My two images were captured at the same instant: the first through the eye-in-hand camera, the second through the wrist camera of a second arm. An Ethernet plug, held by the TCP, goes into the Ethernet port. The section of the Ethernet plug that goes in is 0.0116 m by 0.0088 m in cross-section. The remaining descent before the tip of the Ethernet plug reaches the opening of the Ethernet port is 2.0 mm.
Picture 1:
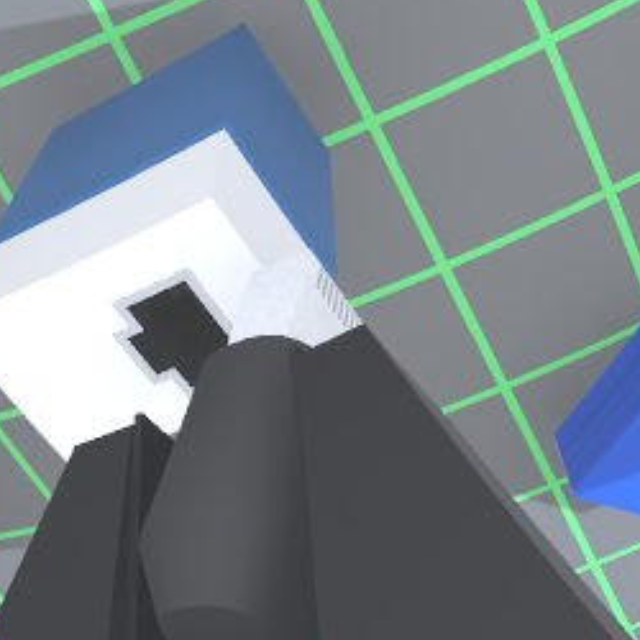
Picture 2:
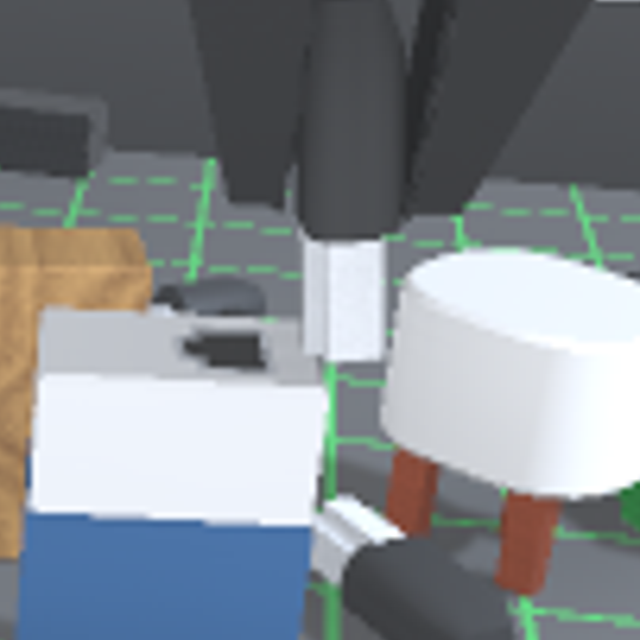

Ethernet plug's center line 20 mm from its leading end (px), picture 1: (279, 442)
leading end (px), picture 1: (311, 302)
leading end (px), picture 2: (349, 345)
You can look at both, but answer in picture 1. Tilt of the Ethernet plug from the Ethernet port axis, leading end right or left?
right
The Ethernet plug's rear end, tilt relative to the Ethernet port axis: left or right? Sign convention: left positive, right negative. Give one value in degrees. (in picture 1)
7
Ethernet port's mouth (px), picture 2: (232, 350)
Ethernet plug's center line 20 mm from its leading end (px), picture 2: (348, 179)
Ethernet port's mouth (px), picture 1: (188, 336)
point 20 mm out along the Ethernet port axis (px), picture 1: (164, 464)
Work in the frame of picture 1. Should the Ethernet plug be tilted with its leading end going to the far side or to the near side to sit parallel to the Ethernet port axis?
far side
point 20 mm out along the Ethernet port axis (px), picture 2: (252, 187)
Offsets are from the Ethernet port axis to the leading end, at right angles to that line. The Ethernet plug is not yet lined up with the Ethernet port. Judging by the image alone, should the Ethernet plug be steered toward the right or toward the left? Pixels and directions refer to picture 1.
Toward the left
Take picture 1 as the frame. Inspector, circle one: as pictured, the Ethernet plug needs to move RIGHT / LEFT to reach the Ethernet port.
Left
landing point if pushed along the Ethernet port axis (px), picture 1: (311, 291)
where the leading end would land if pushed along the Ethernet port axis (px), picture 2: (346, 360)
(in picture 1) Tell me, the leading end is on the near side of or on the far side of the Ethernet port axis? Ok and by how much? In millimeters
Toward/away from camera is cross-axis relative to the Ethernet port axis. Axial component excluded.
near side, 7.0 mm
